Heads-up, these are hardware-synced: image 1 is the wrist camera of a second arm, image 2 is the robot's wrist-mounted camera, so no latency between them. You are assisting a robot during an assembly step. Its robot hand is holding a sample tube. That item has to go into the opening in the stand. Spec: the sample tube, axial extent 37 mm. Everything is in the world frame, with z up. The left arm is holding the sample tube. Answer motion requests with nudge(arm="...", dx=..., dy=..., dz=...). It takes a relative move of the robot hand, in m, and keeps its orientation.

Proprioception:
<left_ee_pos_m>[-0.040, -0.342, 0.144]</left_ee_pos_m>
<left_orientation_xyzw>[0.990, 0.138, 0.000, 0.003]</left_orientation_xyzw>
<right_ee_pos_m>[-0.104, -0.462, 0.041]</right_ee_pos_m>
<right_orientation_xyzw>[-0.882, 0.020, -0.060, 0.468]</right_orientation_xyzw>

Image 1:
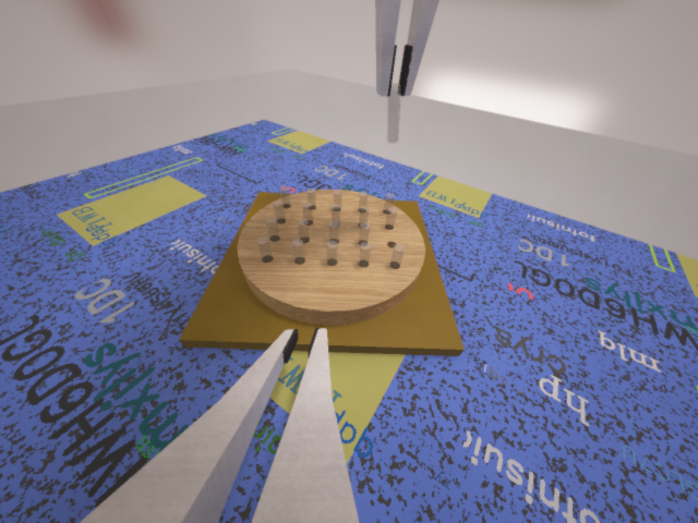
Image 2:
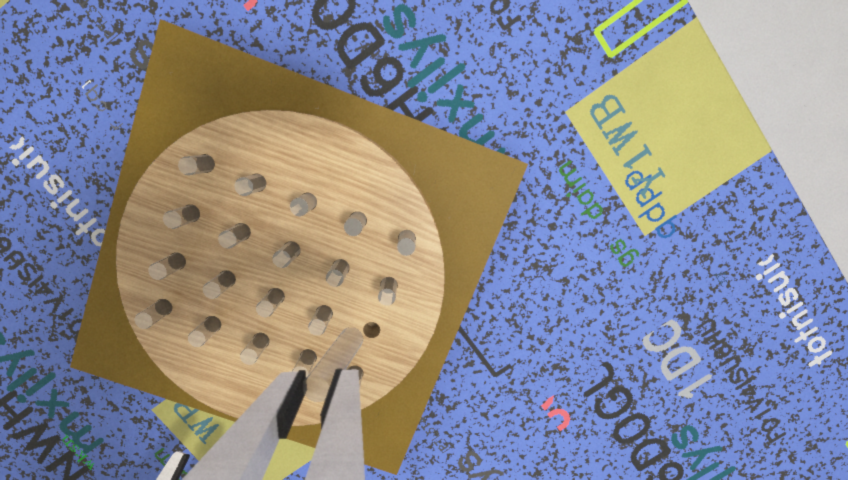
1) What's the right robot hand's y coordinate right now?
-0.462 m
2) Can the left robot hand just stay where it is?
nudge(arm="left", dx=0.000, dy=0.000, dz=0.000)
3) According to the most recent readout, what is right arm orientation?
[-0.882, 0.020, -0.060, 0.468]
